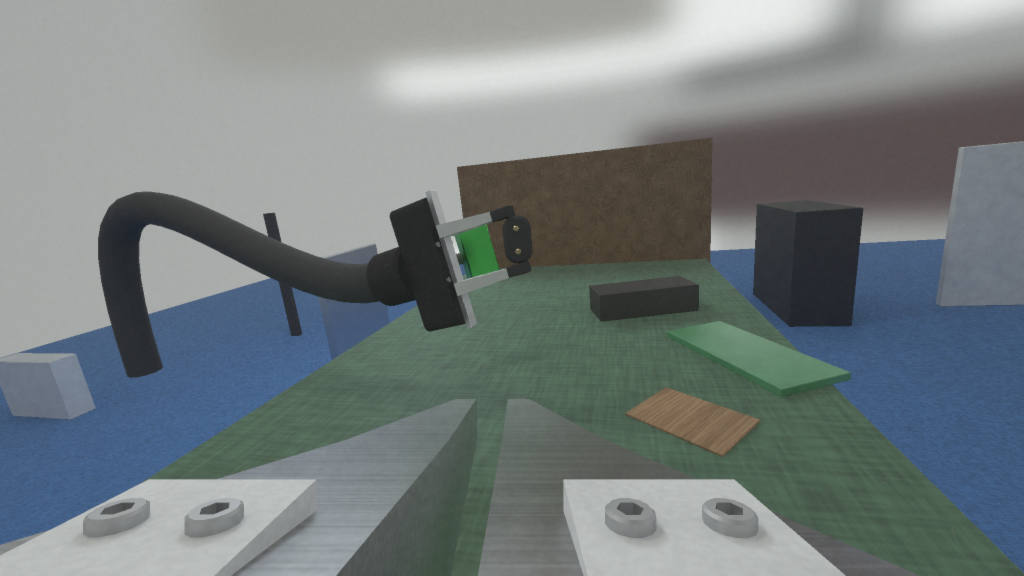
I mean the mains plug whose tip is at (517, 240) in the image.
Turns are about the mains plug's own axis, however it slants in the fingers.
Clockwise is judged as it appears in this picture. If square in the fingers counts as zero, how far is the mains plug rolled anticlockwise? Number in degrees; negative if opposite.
-11
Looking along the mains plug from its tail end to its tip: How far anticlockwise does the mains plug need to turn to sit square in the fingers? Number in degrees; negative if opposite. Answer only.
-11
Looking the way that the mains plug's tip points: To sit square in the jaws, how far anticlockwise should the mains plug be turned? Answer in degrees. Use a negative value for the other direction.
-11
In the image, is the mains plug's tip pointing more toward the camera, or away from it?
Toward
